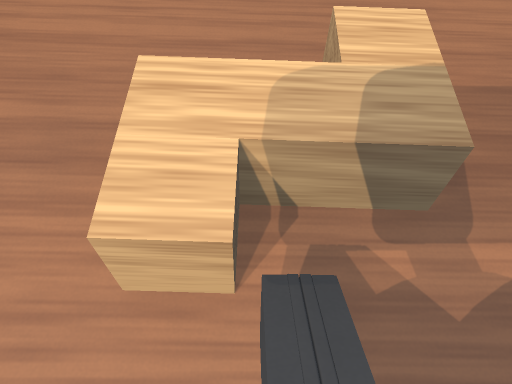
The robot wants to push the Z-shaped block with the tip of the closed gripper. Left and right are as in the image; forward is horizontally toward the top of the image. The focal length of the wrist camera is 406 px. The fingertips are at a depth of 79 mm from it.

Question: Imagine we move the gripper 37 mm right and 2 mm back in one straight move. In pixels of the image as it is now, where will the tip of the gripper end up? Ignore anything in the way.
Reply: (486, 314)

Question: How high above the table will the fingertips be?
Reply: 16 mm

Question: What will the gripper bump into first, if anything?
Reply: Nothing

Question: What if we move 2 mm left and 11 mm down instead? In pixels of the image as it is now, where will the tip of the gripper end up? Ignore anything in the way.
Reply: (283, 320)
